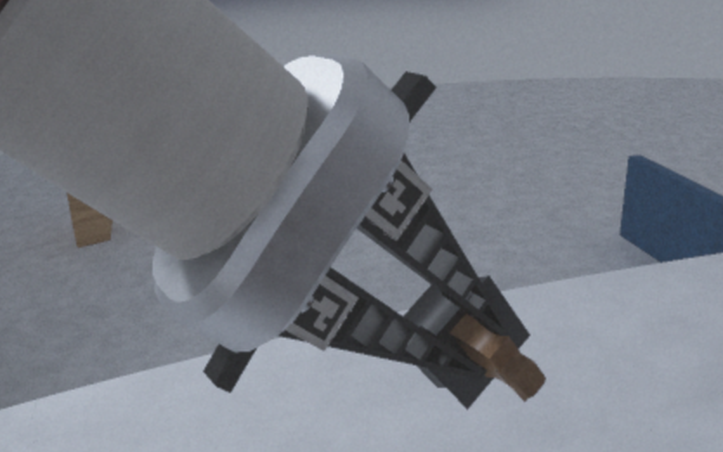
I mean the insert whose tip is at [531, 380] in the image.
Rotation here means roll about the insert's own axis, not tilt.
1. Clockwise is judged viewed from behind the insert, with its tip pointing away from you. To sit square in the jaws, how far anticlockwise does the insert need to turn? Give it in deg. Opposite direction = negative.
-10
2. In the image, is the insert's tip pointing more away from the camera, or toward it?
toward
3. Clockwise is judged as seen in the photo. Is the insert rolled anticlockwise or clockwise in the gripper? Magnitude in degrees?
clockwise, 10°
